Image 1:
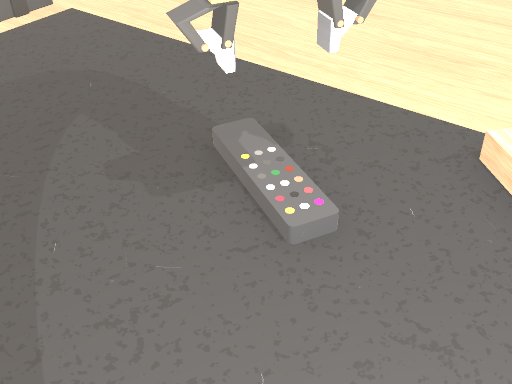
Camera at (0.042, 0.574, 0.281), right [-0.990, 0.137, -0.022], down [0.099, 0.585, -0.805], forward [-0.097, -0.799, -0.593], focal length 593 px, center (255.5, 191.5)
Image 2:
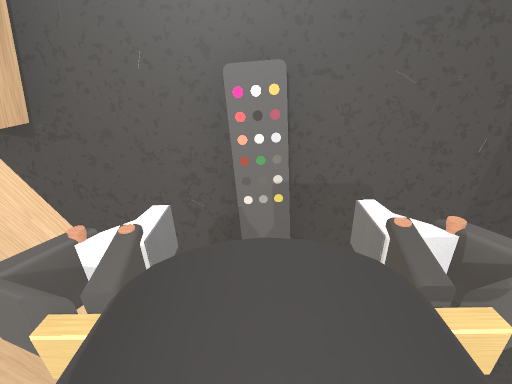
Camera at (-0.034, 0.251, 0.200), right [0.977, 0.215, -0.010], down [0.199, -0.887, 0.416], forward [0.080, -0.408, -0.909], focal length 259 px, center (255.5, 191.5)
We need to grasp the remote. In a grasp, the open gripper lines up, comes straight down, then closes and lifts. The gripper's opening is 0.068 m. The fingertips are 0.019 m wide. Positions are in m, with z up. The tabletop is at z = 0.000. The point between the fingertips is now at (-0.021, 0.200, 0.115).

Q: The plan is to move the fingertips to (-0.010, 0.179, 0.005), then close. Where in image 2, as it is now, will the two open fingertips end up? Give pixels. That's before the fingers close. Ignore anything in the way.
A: (225, 177) and (309, 174)

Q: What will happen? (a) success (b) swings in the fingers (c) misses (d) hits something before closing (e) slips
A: a
